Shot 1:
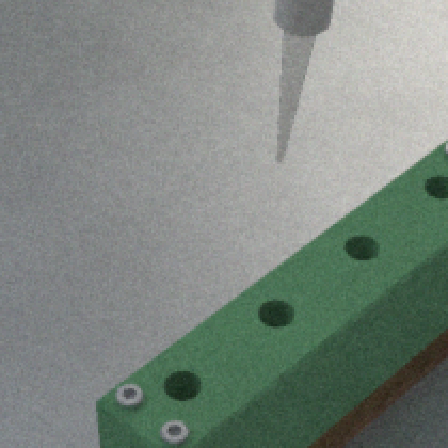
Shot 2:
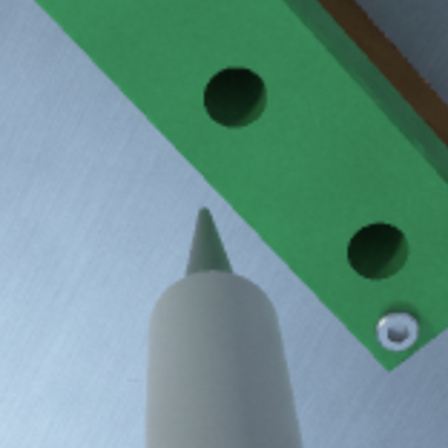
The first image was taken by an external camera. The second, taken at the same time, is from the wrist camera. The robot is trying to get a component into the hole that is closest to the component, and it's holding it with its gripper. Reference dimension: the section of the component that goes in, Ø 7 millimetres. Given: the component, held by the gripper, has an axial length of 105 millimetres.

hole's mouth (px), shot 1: (276, 313)
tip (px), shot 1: (279, 161)
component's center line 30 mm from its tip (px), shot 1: (297, 49)
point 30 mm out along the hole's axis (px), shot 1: (281, 223)
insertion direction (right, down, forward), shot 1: [-0.02, 0.68, 0.73]
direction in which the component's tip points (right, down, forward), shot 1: [-0.10, 0.70, 0.71]
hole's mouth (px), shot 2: (235, 97)
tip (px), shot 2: (204, 213)
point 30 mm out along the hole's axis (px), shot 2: (252, 171)
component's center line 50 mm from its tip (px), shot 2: (218, 387)
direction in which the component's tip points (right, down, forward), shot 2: [0.06, -0.29, 0.96]
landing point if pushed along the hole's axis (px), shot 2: (188, 99)
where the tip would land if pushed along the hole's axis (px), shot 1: (273, 293)
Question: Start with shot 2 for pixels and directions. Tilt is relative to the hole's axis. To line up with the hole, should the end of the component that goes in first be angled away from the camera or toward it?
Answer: toward
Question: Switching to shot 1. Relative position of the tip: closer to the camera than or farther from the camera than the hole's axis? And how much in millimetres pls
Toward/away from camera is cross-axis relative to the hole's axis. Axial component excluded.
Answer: farther, 6.3 mm
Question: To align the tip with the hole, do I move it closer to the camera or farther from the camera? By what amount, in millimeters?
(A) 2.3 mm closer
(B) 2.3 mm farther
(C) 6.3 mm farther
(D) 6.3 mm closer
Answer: D
